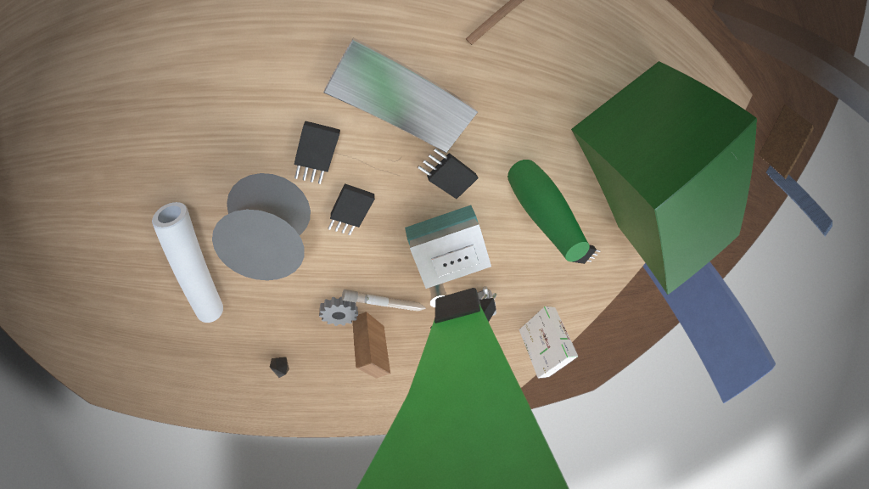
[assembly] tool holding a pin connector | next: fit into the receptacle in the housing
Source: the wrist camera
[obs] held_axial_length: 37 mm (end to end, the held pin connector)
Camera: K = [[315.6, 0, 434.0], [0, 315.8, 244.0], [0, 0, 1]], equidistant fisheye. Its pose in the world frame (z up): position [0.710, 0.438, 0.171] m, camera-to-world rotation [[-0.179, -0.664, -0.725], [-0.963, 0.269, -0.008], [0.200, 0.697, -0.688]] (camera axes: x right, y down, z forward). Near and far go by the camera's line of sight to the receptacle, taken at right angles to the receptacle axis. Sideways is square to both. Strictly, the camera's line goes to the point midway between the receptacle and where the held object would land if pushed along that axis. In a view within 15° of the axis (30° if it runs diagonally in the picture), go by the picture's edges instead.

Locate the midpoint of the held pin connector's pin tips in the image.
[481, 296]

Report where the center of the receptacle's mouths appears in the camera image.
[455, 261]

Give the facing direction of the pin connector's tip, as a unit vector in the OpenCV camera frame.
[0.43, -0.28, 0.86]

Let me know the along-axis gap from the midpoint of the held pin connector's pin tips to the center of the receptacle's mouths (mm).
53.4

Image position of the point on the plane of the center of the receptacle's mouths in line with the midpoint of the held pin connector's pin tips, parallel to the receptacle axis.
[465, 257]

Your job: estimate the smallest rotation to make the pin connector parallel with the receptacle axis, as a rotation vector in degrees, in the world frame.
[25, -9, -12]

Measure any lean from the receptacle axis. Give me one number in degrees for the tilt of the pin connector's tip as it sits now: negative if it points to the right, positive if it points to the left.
-26.8°

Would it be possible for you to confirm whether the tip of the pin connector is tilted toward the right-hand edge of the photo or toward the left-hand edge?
It is tilted toward the right-hand edge.

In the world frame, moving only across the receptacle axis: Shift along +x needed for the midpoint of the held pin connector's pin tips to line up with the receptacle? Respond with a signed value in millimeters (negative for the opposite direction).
-1.3

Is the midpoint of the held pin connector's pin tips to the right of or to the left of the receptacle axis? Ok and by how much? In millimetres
7.1 mm right

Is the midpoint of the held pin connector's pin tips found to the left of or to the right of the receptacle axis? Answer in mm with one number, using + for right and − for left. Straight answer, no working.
7.1

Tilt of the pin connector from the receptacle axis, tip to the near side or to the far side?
far side

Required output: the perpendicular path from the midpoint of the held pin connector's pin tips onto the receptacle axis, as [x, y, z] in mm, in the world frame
[-1.3, 7.0, 0.3]

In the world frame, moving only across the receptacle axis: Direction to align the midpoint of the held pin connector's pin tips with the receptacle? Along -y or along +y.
+y

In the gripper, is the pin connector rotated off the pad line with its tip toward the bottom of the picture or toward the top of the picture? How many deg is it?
Hard to tell from this view: somewhere between 21.0 deg up and 26.0 deg down. A closer look or another angle would help.
